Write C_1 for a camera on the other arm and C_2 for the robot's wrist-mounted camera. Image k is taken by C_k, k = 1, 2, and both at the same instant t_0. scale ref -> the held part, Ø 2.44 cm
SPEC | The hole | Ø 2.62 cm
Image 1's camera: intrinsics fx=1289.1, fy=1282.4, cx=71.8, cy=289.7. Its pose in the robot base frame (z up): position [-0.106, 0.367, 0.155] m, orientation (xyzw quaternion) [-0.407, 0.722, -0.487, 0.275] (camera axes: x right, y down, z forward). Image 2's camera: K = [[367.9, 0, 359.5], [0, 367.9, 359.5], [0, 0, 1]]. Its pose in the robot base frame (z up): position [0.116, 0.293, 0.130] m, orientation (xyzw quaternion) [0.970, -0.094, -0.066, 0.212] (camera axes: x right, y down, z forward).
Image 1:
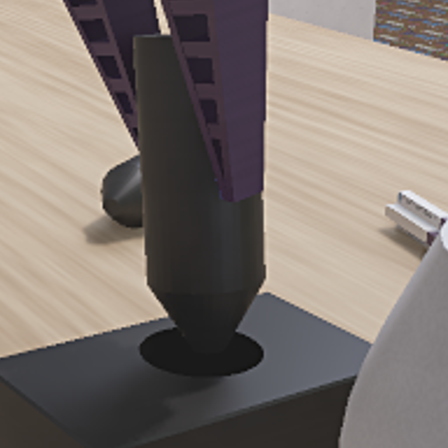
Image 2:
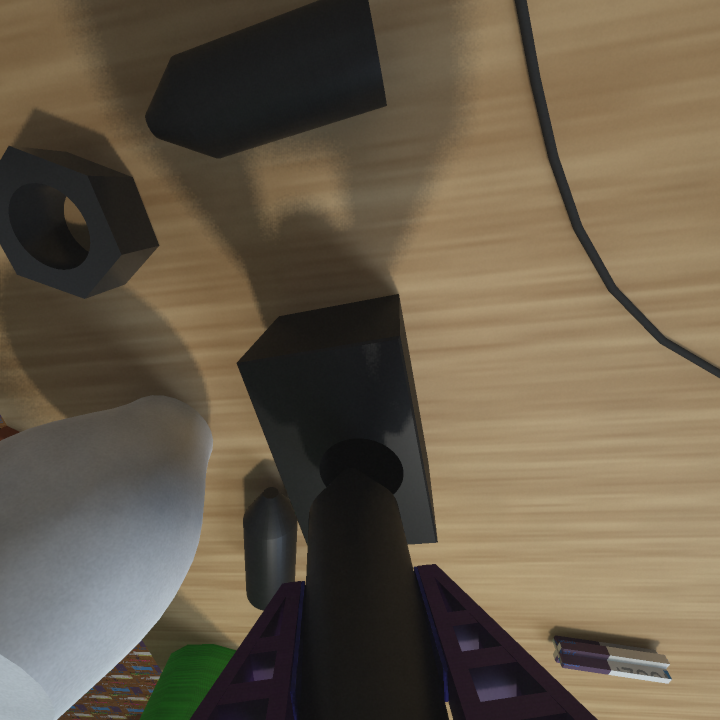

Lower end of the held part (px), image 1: x=209, y=349
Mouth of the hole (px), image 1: x=201, y=350
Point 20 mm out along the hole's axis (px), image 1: x=204, y=262
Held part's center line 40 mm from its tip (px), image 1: x=200, y=158
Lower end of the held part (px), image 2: x=350, y=476
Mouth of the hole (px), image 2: x=361, y=472
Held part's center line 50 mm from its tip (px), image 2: x=368, y=667
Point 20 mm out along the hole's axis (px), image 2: x=354, y=526
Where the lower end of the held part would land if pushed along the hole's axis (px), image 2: x=351, y=472
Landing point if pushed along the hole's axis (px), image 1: x=208, y=356
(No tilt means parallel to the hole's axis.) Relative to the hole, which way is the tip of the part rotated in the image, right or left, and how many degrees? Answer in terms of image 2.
Left, 10 degrees
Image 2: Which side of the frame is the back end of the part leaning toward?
Right
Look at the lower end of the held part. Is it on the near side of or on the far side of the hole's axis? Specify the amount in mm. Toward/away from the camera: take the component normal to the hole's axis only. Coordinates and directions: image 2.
Far side, 0.7 mm
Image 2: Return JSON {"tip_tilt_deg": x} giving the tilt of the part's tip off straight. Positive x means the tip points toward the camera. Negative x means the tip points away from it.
{"tip_tilt_deg": -2}
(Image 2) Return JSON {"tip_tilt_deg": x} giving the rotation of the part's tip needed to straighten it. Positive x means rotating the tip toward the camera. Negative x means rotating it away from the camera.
{"tip_tilt_deg": 2}
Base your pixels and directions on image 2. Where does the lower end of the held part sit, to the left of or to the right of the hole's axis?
Left
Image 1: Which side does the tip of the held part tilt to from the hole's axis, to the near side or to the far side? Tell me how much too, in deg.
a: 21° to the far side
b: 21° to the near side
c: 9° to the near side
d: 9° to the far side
c
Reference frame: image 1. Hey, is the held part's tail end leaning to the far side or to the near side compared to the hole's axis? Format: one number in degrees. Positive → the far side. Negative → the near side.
+9
